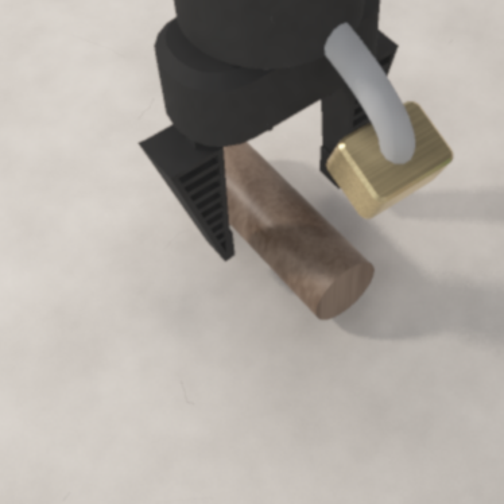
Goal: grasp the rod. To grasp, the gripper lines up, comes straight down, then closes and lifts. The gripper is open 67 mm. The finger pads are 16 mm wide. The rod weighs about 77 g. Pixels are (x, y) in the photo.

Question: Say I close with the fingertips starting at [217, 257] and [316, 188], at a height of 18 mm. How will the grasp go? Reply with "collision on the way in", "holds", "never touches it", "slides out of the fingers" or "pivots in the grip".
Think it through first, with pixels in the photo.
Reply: Way in: clear.
The fingers overlap it by 20 mm from their tips.
Width at the pads: 37 mm
Once gripped, the pads press on it head-on.
Weight: about 77 g
Center of mass: [273, 218], 1 mm horizontally from the middle of where it's gripped
The pads can hold that.
Answer: holds
